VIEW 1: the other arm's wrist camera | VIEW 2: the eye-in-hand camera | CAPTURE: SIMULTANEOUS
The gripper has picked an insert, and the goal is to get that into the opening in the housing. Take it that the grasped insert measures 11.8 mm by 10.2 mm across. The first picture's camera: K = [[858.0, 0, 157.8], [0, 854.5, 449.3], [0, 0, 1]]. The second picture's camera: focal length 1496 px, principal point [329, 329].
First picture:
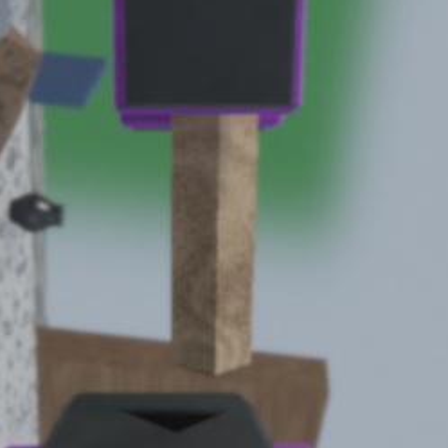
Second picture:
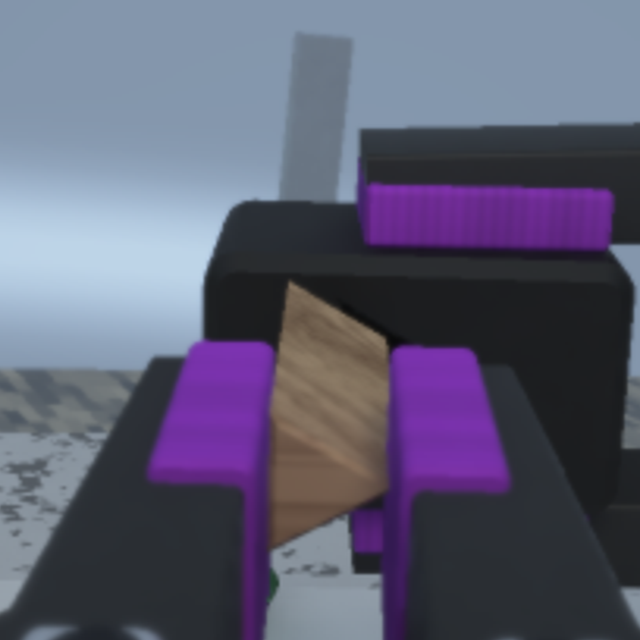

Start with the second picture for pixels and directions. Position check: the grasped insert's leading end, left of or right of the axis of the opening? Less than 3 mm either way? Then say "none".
Left
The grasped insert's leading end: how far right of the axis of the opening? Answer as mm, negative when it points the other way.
-6.1
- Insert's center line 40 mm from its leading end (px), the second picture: [312, 479]
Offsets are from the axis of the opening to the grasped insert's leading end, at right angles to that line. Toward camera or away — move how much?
5.7 mm away from the camera.
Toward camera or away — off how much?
5.7 mm toward the camera.
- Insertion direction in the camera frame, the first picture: [0.00, 0.97, 0.26]
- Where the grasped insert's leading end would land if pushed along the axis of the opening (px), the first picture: [211, 407]
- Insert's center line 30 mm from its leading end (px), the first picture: [215, 150]
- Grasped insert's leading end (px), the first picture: [212, 369]
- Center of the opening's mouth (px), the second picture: [377, 370]
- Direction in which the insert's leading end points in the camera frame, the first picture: [0.00, 0.97, 0.26]
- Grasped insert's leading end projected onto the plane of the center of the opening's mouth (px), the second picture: [321, 321]
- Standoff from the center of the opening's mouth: 5.5 mm
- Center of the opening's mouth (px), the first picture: [174, 416]
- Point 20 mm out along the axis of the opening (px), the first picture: [175, 269]
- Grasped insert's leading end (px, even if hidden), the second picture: [320, 335]
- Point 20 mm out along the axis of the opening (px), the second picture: [382, 434]
